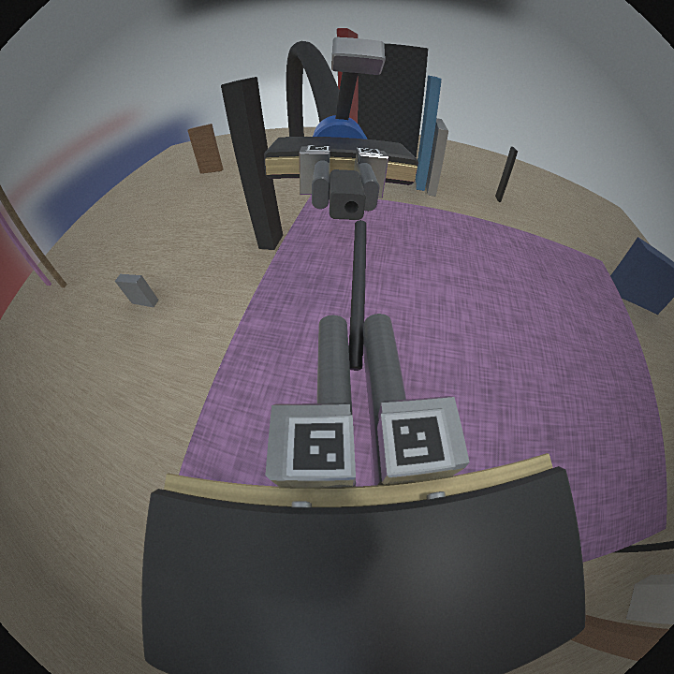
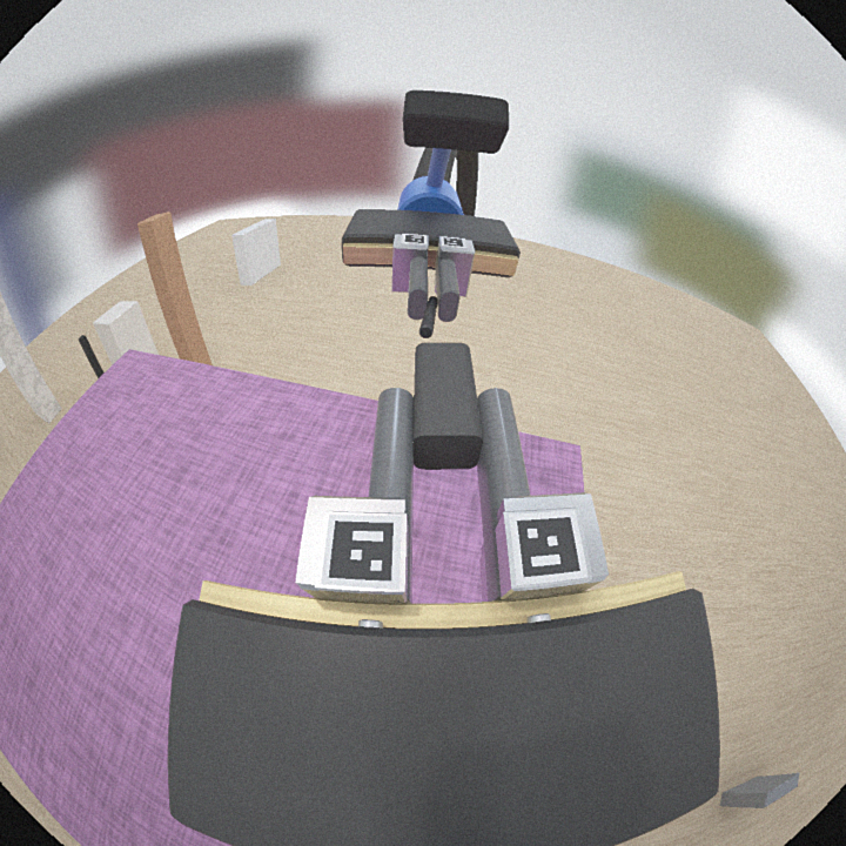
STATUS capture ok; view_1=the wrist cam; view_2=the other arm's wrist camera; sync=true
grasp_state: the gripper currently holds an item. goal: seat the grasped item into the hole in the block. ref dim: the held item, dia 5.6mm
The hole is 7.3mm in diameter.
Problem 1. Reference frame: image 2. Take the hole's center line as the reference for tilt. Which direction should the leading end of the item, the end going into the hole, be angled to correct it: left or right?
right

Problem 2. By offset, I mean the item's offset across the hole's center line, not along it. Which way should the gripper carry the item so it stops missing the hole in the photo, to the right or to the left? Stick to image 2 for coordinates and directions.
It should carry it to the right.

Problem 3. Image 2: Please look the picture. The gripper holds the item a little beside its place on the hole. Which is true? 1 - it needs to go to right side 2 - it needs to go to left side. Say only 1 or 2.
1

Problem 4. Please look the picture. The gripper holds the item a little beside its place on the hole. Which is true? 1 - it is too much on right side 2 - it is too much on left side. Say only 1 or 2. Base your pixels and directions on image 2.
2

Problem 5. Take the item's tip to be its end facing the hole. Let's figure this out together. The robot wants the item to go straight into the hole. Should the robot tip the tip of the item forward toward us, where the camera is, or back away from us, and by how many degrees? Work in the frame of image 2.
Back away from us, 21 degrees.

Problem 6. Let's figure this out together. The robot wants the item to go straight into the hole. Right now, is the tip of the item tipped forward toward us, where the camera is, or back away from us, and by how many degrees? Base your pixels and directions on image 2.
Forward toward us, 21 degrees.

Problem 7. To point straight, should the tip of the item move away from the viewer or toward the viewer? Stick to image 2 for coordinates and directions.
away
